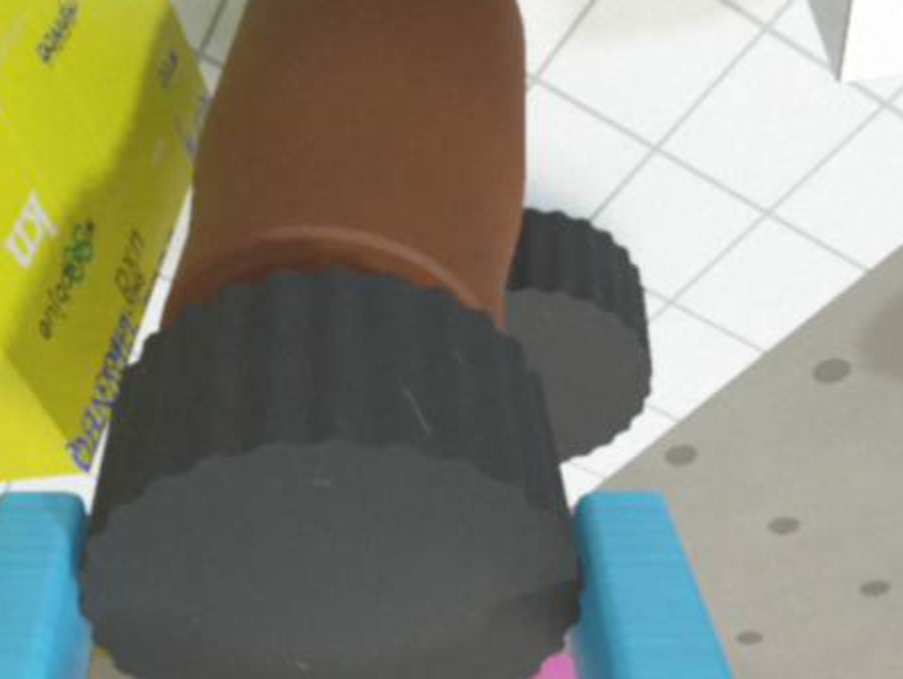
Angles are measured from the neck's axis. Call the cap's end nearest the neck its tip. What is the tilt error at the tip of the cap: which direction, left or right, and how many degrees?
Left, 6.5°
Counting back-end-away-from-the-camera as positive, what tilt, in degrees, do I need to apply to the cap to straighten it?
4.5 degrees
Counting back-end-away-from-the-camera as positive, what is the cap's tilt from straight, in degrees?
-4.5 degrees
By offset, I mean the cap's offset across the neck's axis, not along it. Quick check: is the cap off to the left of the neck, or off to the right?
It's off to the right.
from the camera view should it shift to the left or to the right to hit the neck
to the left
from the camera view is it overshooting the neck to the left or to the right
to the right
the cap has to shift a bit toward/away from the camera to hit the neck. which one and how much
away, 2 mm
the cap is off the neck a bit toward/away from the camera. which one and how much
toward, 2 mm
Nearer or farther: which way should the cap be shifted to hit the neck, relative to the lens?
Farther
